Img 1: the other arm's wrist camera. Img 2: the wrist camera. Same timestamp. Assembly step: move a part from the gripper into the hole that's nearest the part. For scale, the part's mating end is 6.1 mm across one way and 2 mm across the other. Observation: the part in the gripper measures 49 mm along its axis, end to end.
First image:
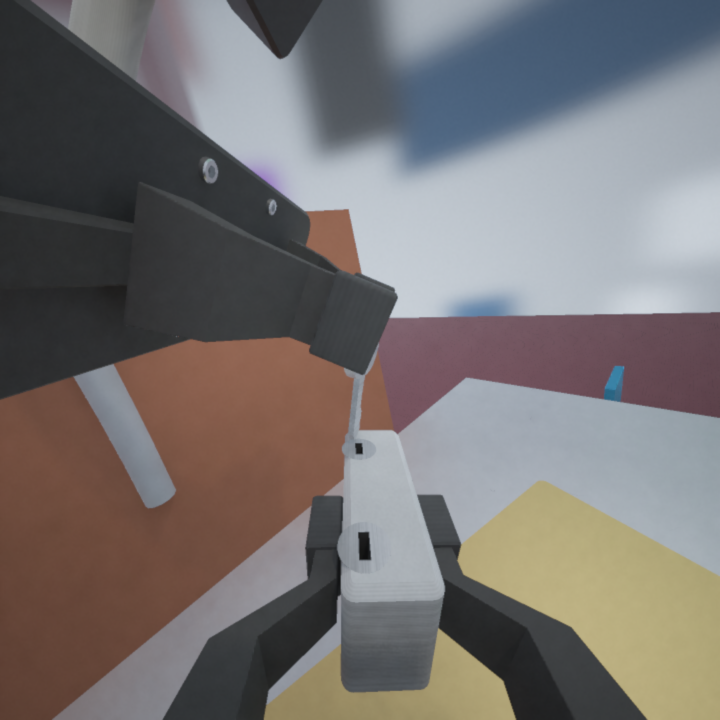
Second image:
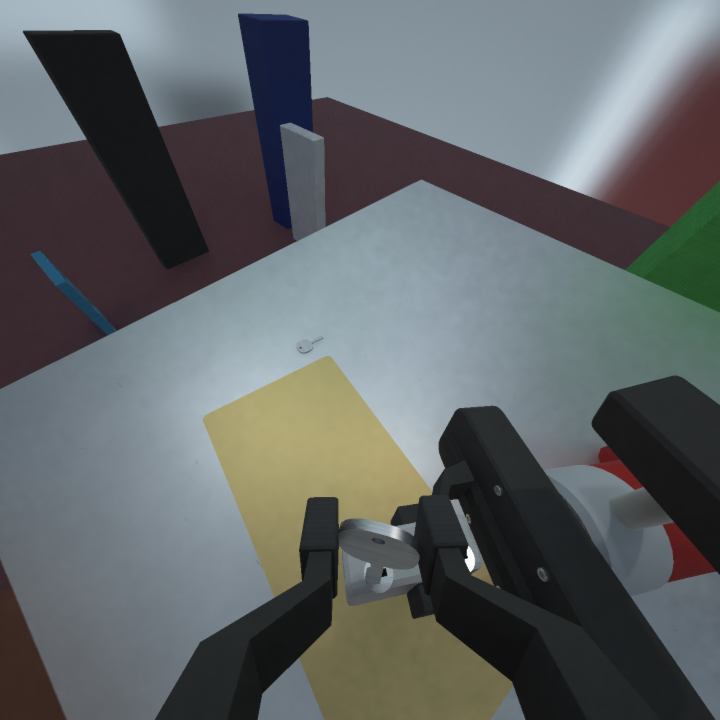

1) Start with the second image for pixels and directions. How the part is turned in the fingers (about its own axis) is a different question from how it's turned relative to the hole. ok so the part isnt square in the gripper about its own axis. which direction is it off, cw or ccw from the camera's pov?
cw
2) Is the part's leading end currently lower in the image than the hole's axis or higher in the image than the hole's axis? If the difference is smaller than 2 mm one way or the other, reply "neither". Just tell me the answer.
lower
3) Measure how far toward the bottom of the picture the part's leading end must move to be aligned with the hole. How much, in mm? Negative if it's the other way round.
-2.6
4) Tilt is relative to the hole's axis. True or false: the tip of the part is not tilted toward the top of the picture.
True
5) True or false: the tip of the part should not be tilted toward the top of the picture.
False
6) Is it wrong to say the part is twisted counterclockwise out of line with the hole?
Yes
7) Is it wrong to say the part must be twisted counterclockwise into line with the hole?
No
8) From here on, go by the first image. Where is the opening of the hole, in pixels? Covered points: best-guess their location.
[359, 448]
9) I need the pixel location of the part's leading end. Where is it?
[353, 437]
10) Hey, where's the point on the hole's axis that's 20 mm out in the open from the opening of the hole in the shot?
[360, 396]
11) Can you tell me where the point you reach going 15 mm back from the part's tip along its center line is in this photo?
[357, 400]
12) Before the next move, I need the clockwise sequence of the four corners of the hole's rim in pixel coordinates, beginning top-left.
[355, 443], [362, 443], [363, 454], [355, 454]
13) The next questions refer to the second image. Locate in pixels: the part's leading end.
[372, 580]
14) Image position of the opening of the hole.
[378, 573]
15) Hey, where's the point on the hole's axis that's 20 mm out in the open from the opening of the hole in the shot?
[383, 561]
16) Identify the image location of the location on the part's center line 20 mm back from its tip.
[374, 563]
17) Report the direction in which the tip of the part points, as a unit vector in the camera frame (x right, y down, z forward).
[-0.02, 0.79, 0.61]
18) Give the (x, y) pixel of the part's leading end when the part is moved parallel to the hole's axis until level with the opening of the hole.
[371, 581]
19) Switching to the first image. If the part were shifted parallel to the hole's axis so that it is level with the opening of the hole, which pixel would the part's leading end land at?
[352, 443]
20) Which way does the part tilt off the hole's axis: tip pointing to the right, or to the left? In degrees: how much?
left, 5°
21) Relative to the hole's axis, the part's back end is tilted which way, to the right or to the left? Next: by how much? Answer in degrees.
right, 5°
